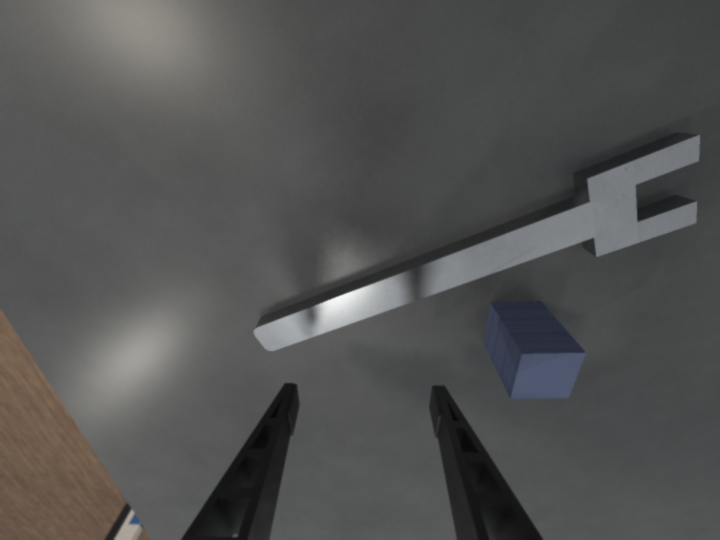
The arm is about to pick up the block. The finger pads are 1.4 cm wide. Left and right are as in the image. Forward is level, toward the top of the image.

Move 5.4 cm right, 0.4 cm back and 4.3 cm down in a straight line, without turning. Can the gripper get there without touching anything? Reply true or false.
false
